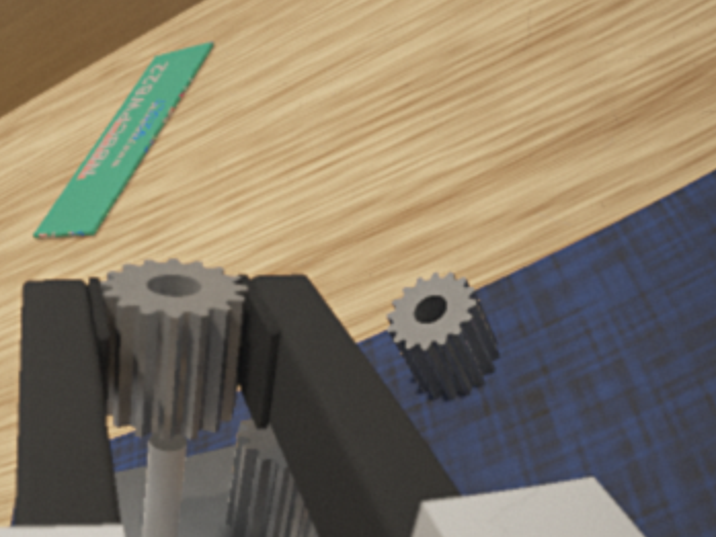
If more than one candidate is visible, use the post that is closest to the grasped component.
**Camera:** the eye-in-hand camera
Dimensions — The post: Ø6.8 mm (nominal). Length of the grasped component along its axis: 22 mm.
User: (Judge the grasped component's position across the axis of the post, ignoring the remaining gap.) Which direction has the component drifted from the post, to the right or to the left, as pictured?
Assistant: It has drifted to the left.
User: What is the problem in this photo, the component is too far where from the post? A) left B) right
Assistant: A
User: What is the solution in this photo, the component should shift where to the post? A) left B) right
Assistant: B
